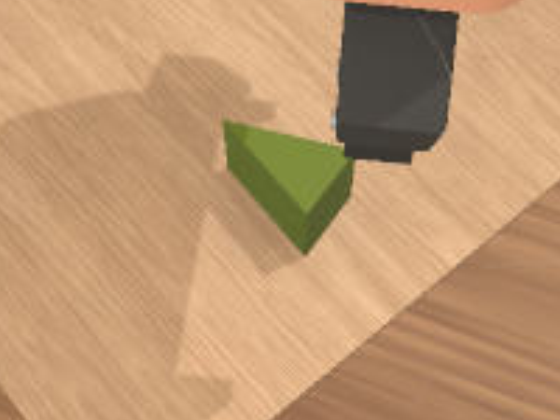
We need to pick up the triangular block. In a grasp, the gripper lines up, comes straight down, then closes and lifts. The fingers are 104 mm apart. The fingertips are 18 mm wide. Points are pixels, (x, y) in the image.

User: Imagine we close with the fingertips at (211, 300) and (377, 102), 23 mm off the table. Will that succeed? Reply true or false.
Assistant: true
